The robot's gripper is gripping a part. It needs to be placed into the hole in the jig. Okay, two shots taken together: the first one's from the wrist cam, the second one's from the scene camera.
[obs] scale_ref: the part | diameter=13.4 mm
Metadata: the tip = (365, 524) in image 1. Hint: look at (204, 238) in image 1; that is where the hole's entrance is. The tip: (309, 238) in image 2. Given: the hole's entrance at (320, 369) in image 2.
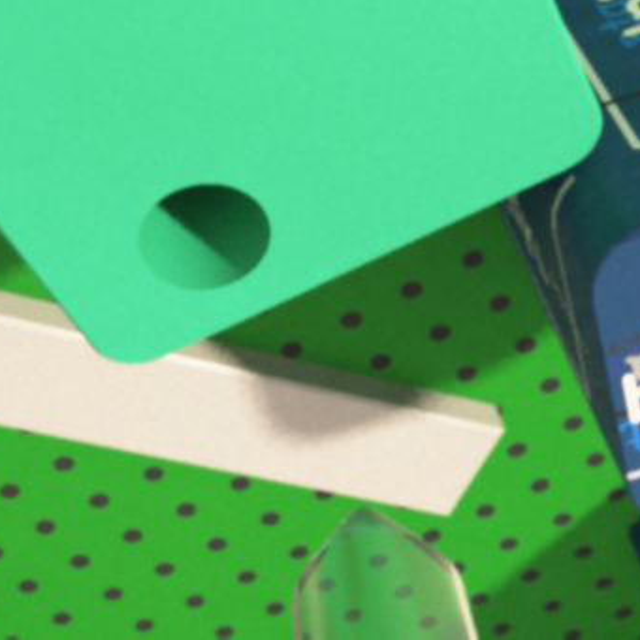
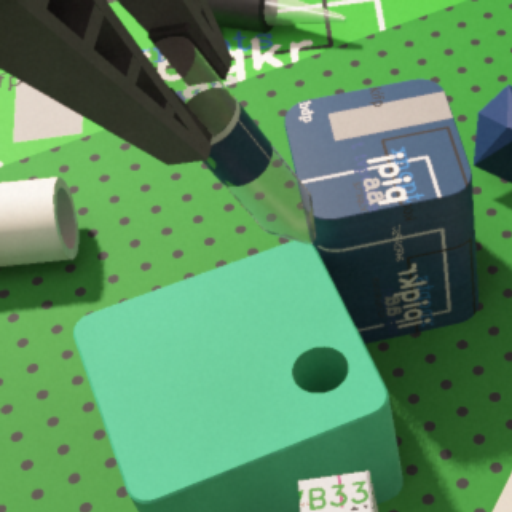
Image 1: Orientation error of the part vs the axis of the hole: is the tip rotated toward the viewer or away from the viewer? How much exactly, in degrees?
Away, 18°
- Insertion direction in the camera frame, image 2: [0.01, 0.55, 0.83]
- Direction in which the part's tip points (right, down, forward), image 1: [-0.01, -0.27, 0.96]
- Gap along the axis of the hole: 39.3 mm

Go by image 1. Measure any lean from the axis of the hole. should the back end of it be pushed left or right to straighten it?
right

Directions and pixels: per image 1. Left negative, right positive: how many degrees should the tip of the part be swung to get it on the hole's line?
-3°

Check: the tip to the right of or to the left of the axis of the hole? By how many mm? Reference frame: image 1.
Right, 9.6 mm

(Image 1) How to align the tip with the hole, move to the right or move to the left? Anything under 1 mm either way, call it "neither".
Left

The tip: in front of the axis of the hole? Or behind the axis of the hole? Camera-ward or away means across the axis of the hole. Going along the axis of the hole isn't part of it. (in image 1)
Behind

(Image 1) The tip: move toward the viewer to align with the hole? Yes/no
Yes
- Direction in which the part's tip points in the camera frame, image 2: [0.31, 0.44, 0.84]
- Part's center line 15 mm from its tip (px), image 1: (382, 631)
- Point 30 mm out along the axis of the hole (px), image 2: (302, 297)
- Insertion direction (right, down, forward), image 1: [-0.12, -0.54, 0.83]
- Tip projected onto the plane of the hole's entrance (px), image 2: (331, 337)
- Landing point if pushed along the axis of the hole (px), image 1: (296, 244)
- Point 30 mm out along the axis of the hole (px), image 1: (236, 440)
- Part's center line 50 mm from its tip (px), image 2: (195, 101)

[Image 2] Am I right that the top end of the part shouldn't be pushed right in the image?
No

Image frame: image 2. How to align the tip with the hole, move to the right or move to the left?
Left

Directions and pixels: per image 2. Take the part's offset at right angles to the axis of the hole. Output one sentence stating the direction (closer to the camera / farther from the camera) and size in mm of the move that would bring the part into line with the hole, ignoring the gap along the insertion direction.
Move it 9.1 mm closer to the camera.
